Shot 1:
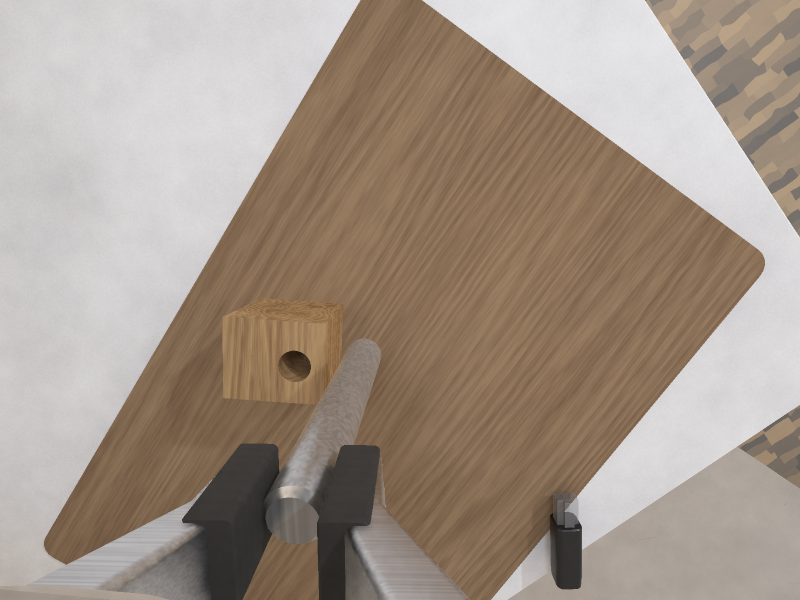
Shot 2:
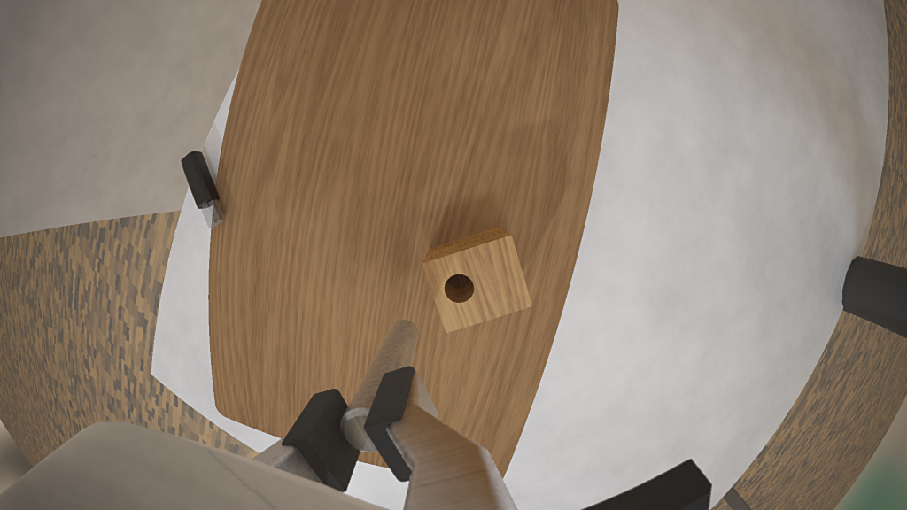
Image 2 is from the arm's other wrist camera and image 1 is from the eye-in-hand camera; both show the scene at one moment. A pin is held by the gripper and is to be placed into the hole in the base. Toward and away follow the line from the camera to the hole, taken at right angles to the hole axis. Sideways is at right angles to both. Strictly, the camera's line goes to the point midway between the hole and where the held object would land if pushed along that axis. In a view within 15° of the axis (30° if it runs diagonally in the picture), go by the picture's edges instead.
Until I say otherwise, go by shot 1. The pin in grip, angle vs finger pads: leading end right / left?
Right

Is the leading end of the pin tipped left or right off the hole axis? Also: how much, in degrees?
Right, 0.6 degrees

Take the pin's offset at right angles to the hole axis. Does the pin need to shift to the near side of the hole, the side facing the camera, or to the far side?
far

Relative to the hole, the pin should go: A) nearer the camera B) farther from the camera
B

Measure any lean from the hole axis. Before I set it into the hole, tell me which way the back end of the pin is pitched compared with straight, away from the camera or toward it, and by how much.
Away from the camera by 5.2°

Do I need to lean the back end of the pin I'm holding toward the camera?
Yes.
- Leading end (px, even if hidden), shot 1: (364, 353)
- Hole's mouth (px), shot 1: (294, 366)
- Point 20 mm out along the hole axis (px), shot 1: (279, 384)
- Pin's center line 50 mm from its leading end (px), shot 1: (335, 420)
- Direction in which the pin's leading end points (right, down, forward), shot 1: [0.07, -0.24, 0.97]
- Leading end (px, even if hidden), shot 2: (404, 332)
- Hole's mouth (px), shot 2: (459, 288)
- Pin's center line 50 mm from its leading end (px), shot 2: (387, 376)
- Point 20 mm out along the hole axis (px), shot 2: (459, 301)
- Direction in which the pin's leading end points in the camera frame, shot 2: [-0.01, -0.08, 1.00]
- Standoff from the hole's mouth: 7.7 mm
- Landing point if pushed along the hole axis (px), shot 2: (406, 326)
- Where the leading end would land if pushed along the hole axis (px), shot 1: (366, 347)
